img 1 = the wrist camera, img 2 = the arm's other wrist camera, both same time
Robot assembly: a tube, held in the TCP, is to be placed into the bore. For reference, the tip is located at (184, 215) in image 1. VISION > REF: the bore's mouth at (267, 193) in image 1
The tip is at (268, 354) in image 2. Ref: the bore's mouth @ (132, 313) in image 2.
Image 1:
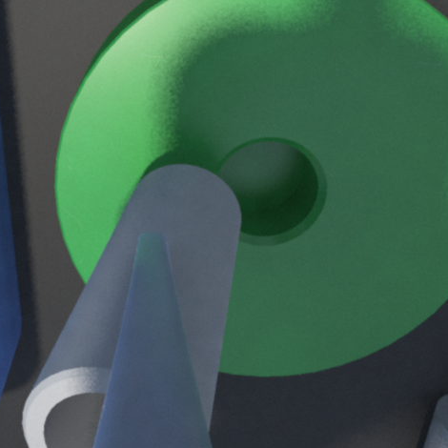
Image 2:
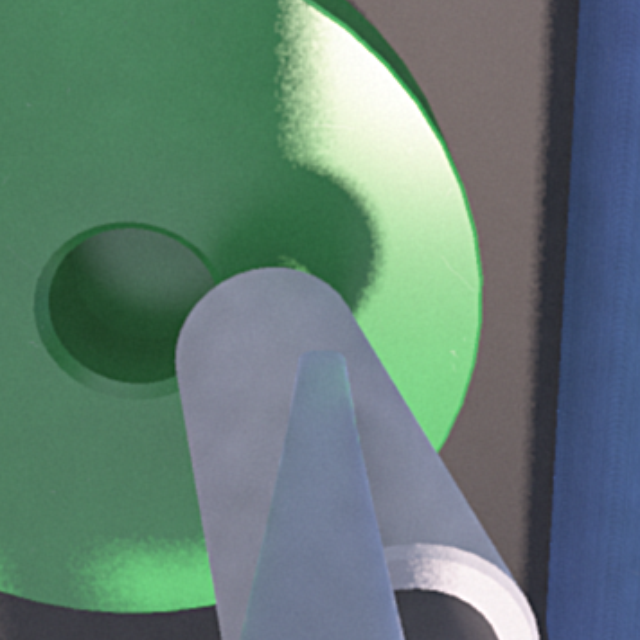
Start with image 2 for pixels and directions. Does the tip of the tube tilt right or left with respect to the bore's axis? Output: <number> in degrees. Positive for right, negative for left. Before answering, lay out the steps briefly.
Tip at (268, 354)
10 mm back along its center line: (280, 385)
If it were straight, that would be at (265, 389)
The difference has a component of 13.5 px right
At about 7.08 px/mm, that's 13.5 / 7.08 = 1.9 mm
Its tail end leans asin(1.9 / 10) = 11° that way, so its tip points left
Answer: -11

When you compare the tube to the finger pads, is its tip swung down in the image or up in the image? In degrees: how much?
3° down

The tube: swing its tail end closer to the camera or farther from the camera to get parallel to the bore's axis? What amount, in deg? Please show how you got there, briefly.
Tip at (268, 354)
10 mm back along its center line: (280, 385)
If it were straight, that would be at (265, 389)
The difference has a component of 6.7 px closer to the camera
At about 6.29 px/mm, that's 6.7 / 6.29 = 1.1 mm
Its tail end leans asin(1.1 / 10) = 6° that way, so its tip points farther from the camera
Answer: 6° farther

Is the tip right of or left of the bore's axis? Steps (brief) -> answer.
Tip at (268, 354), bore at (132, 313)
Gap along the axis ≈ 13.2 mm
Pushed straight in, it lands at (272, 314)
Its miss has a component of 136.8 px right
Scale that way ≈ 6.17 px/mm
Offset = 136.8 / 6.17 = 22.2 mm
Answer: right
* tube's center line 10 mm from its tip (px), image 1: (177, 236)
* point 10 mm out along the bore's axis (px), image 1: (274, 210)
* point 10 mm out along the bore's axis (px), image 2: (120, 343)
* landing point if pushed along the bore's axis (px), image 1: (182, 192)

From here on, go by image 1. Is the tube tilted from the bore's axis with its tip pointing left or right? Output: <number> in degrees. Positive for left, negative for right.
-13

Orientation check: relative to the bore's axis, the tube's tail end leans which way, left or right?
left
